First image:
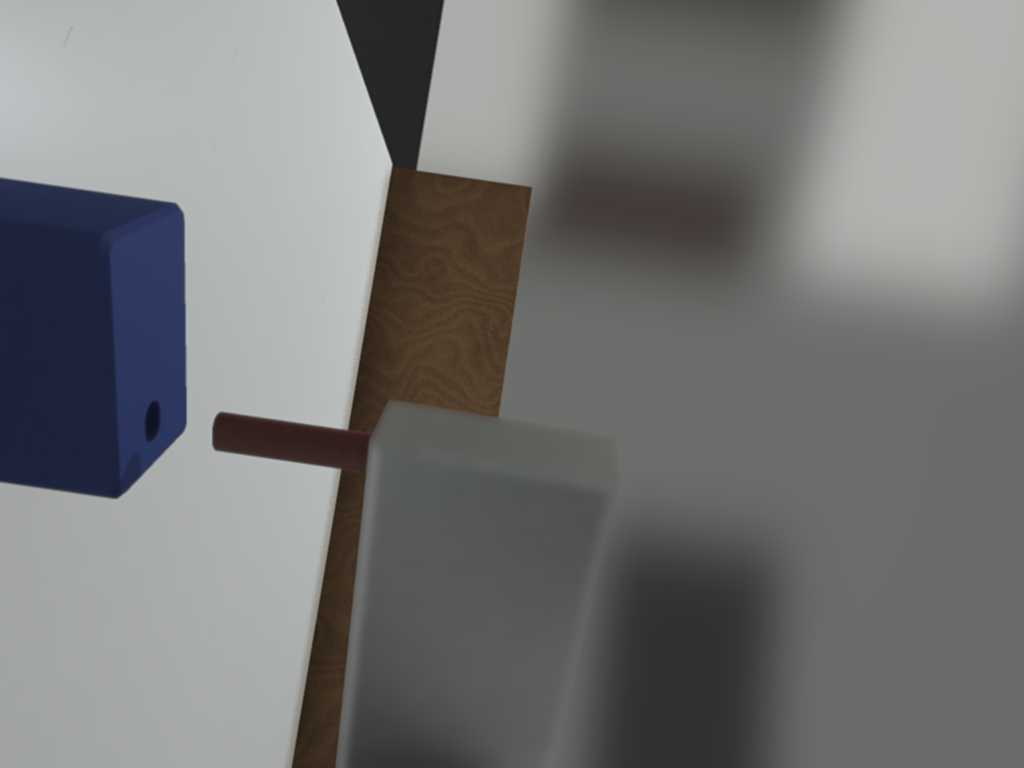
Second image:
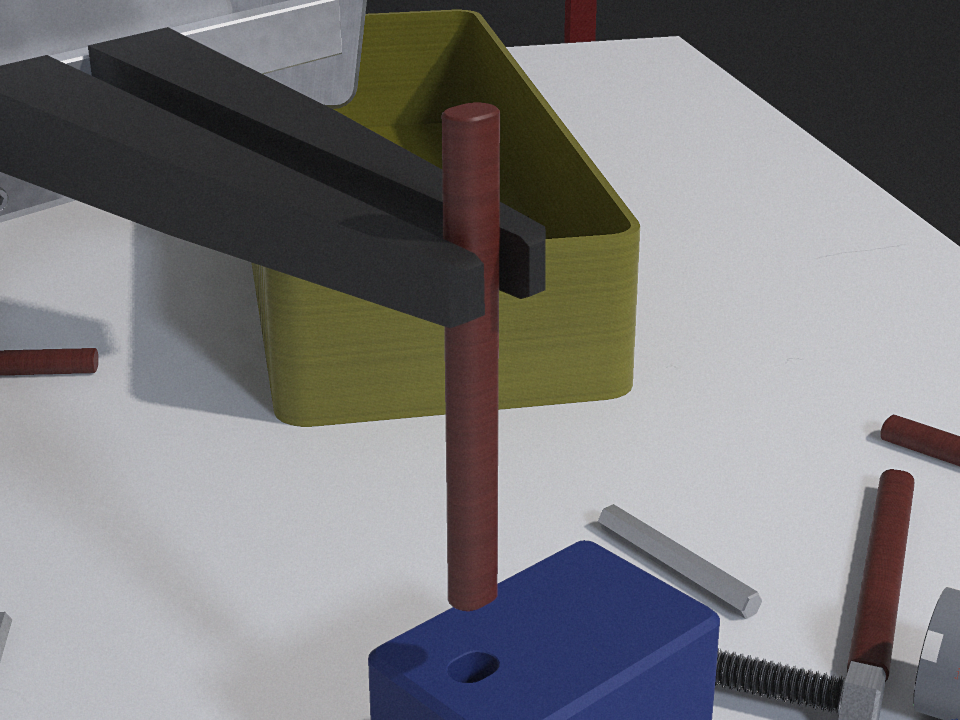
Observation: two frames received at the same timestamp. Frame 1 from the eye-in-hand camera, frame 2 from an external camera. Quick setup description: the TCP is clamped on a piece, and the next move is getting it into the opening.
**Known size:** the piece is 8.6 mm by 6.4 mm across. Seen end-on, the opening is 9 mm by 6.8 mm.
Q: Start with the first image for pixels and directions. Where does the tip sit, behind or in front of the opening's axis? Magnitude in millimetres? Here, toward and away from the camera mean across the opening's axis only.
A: In front, 0.1 mm

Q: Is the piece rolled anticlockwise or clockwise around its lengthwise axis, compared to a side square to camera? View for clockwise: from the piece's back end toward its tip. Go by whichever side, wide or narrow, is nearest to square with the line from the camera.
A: Anticlockwise

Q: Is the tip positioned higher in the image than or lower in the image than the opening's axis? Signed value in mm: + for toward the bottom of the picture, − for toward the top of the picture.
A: 0.0
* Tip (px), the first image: (217, 430)
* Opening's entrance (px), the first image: (152, 421)
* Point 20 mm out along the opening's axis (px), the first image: (247, 435)
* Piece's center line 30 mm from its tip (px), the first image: (359, 451)
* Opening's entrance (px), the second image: (472, 666)
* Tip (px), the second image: (472, 598)
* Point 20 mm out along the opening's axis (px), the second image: (472, 565)
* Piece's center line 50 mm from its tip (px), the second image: (471, 317)
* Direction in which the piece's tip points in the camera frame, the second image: [0.00, 0.90, 0.44]
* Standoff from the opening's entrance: 13.6 mm
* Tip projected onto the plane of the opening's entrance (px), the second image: (473, 666)
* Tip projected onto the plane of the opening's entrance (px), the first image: (152, 421)
